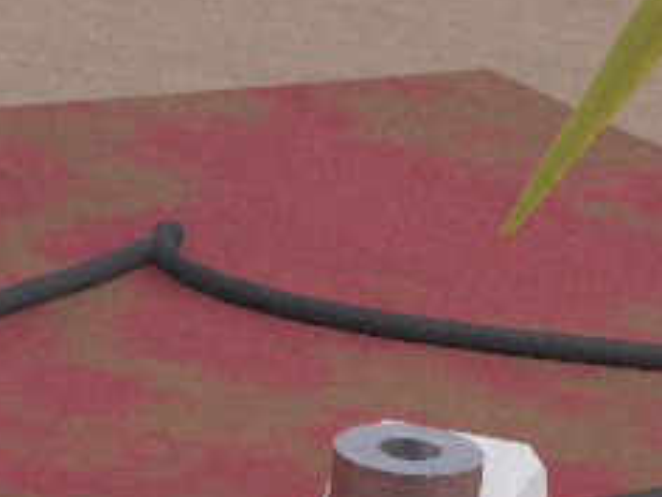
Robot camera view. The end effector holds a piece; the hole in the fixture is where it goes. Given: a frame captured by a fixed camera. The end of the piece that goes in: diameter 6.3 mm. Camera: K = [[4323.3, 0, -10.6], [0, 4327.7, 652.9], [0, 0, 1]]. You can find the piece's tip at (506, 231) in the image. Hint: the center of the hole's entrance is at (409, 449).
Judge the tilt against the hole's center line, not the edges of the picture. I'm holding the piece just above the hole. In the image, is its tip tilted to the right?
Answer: No

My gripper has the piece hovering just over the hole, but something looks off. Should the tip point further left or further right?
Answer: Further right.

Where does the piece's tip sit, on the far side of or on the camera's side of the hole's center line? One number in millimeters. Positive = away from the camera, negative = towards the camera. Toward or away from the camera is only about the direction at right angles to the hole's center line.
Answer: 6

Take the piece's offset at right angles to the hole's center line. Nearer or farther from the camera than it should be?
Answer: farther

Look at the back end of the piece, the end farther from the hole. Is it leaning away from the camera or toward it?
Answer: Toward it
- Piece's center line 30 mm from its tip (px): (648, 36)
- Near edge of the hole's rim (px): (407, 459)
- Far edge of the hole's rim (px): (410, 438)
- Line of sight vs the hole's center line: 71°
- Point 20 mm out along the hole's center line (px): (427, 270)
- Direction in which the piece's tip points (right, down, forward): [-0.40, 0.59, 0.70]
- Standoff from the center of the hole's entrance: 23 mm
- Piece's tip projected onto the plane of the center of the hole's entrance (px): (483, 438)
